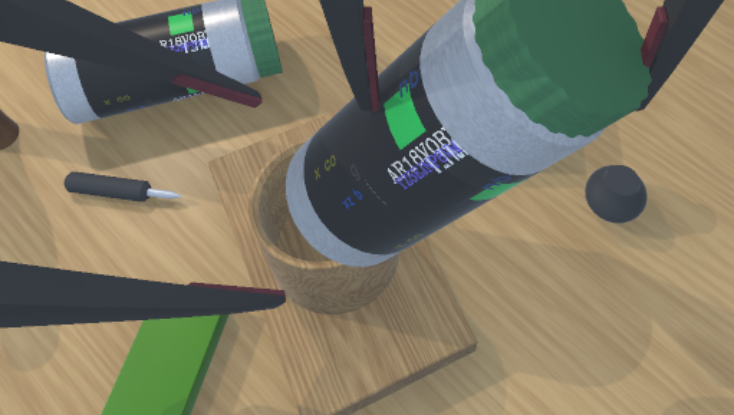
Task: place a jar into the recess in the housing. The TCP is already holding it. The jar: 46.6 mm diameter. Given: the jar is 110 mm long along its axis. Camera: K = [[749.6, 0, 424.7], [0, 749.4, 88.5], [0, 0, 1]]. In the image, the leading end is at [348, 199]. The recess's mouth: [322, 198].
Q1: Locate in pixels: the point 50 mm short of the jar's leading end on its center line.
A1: [433, 136]
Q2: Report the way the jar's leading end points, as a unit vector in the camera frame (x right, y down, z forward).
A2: [-0.55, 0.46, 0.70]
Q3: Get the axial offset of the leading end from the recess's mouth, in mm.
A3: 45.5 mm
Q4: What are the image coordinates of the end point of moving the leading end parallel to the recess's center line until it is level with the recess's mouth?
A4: [358, 251]
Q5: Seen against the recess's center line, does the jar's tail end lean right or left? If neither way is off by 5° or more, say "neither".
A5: right
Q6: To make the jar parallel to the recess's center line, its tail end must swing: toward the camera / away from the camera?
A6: away
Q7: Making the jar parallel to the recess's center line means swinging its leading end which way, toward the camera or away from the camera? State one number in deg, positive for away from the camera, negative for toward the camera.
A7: -11
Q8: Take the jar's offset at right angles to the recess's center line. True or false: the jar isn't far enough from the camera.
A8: True
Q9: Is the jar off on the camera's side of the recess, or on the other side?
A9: the camera's side
